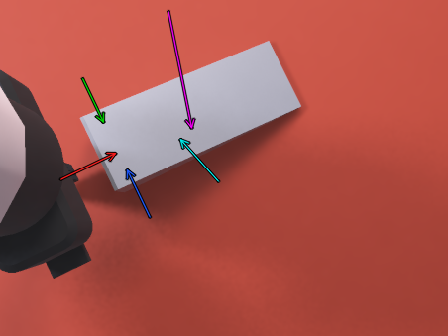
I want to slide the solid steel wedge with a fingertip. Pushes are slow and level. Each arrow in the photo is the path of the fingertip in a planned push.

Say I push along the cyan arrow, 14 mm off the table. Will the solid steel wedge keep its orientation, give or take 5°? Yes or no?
Yes
